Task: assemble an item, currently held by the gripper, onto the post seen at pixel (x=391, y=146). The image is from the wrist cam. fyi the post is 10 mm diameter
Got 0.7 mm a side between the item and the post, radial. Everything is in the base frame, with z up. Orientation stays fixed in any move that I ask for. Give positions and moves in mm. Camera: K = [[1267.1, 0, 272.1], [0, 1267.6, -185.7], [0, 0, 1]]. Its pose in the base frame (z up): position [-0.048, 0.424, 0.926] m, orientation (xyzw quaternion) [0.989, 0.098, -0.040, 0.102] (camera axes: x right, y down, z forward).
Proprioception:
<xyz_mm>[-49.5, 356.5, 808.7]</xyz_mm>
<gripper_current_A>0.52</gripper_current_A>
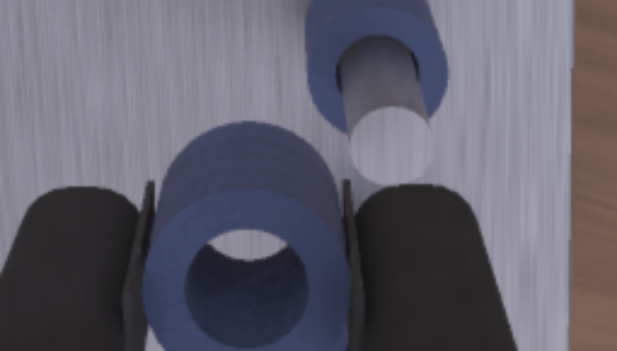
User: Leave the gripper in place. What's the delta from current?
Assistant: [0.0, 0.0, 0.0]

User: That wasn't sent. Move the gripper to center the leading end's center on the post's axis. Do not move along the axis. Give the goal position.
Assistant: [-33.2, 358.7, 807.1]
